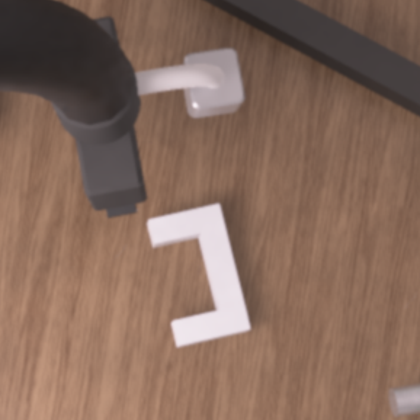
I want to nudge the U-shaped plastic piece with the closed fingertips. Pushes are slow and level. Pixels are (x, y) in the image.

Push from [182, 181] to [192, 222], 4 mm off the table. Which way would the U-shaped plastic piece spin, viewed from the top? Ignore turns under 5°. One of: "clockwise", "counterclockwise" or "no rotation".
no rotation
